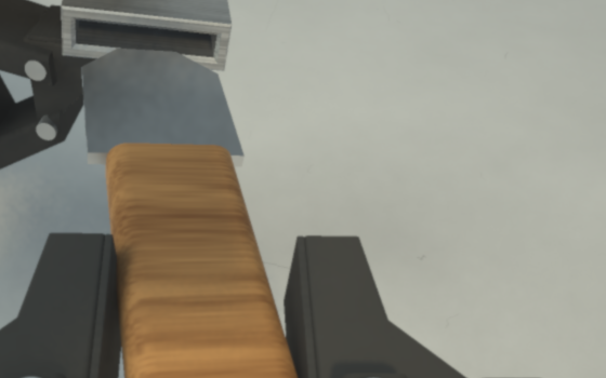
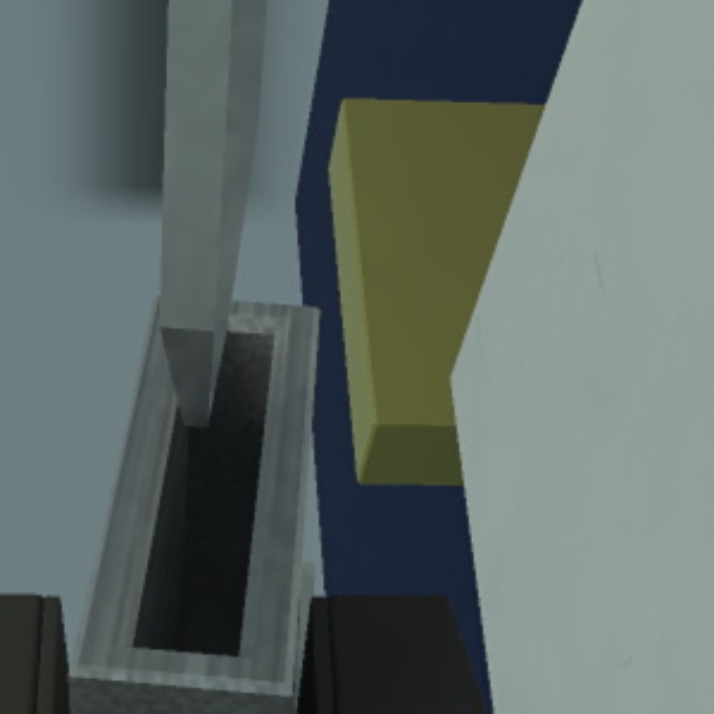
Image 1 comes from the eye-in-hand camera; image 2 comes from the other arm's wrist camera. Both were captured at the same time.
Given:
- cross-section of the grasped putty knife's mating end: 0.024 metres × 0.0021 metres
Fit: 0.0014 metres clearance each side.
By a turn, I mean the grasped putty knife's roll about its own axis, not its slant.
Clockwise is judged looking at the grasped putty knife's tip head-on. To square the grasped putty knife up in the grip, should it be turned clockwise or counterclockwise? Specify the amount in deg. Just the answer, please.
7.6° clockwise
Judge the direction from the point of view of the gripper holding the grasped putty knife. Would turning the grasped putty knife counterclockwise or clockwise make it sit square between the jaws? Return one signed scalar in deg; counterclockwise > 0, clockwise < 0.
7.6
